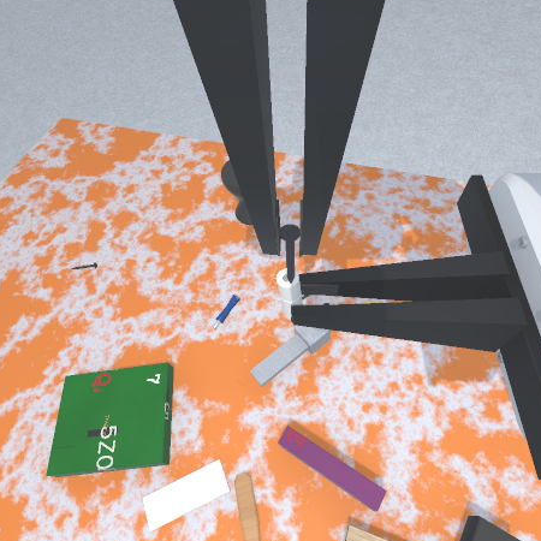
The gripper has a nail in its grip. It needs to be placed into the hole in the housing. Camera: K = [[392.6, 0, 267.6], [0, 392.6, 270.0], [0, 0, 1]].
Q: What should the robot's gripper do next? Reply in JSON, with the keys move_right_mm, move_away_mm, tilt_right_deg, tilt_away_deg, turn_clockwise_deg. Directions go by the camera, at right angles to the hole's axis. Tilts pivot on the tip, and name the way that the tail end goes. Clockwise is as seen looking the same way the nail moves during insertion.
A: {"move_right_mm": -1.0, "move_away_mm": 3.0, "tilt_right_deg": -5, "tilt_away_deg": -1, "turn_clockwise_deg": 0}
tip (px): (290, 283)
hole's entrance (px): (287, 277)
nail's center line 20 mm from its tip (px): (290, 252)
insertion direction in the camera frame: [0.14, 0.54, 0.83]
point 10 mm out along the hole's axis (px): (285, 264)
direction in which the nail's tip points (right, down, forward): [0.06, 0.58, 0.81]
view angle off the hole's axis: 32.5°
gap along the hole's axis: 0.1 mm
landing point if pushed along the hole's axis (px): (290, 283)
